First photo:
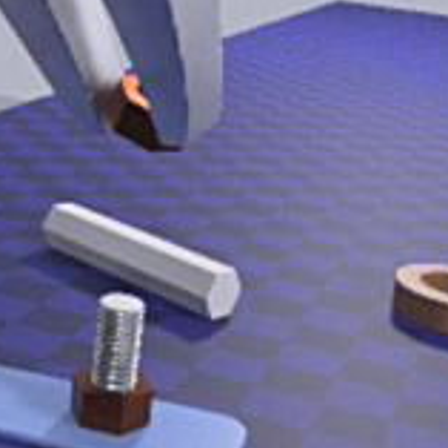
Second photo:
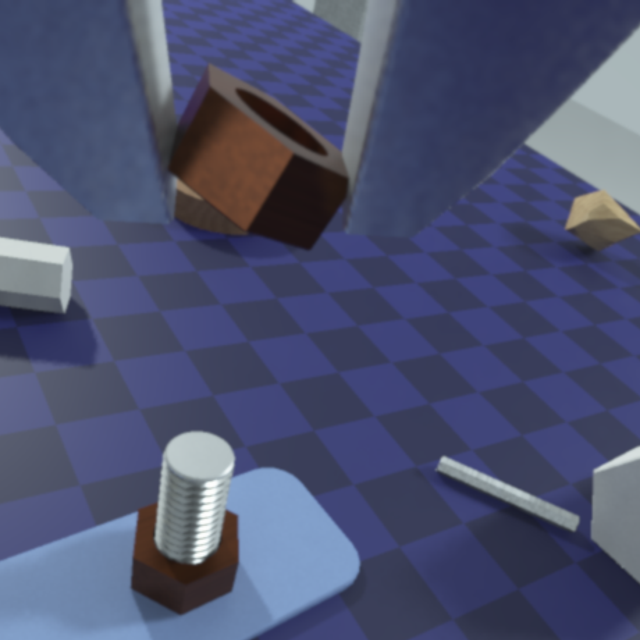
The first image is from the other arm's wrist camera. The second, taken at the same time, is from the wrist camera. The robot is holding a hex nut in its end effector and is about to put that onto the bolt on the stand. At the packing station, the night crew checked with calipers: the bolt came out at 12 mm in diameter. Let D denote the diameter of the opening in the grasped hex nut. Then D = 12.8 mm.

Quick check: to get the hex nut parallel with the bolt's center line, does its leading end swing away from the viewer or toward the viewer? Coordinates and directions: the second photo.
Away

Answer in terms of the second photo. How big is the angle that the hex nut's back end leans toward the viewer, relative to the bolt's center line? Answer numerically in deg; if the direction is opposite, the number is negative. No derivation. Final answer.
-6.1

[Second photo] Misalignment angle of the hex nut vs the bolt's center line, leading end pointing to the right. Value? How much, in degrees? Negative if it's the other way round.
-21.2

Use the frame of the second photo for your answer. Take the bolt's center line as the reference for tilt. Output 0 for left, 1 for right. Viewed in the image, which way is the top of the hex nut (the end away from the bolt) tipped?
1

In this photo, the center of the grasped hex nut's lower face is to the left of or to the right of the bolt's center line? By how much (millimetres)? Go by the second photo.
0.0 mm
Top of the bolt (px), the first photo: [122, 302]
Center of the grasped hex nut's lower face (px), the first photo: [141, 131]
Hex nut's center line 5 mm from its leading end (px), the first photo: [149, 114]
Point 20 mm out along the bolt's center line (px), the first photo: [130, 228]
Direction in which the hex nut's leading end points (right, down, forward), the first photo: [-0.41, 0.84, 0.35]
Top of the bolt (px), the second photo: [200, 454]
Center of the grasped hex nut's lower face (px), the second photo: [239, 196]
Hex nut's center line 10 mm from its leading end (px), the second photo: [282, 123]
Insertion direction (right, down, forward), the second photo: [-0.22, 0.74, 0.64]
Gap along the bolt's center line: 45.5 mm
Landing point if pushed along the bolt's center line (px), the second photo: [200, 454]
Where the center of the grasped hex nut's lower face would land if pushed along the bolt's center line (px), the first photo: [122, 302]
